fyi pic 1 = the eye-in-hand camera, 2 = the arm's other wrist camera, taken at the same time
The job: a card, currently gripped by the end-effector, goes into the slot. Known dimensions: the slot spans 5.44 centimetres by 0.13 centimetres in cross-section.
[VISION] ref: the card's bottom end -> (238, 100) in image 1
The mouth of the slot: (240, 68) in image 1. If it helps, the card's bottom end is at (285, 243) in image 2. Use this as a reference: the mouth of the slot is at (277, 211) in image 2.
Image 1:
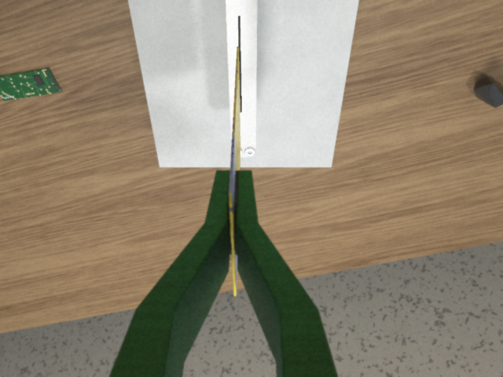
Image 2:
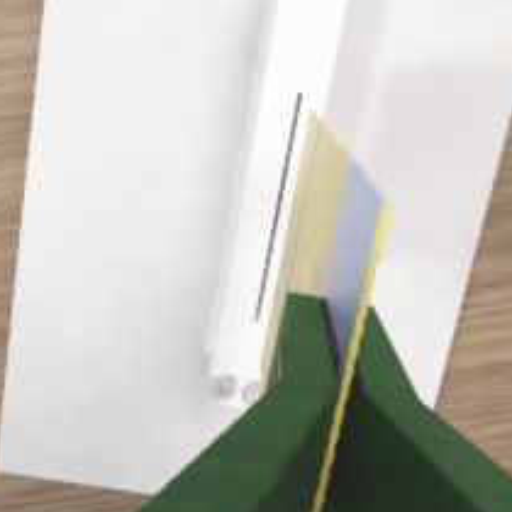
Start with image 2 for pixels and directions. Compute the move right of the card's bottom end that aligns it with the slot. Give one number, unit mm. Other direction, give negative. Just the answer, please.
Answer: 0.0

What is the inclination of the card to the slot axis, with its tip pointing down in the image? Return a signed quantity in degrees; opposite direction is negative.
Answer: 0

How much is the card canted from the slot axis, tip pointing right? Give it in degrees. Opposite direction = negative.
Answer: 0
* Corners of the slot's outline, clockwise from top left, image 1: (237, 17), (240, 17), (242, 111), (239, 111)
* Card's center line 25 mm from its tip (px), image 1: (237, 134)
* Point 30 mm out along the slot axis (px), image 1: (238, 102)
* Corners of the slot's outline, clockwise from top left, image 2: (296, 96), (302, 97), (259, 318), (254, 317)
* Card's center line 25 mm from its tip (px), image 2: (295, 278)
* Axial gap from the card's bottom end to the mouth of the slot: 28.5 mm
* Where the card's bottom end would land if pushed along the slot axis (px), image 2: (277, 212)
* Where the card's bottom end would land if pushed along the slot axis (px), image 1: (240, 67)

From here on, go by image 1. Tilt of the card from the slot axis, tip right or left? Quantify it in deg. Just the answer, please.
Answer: 0°
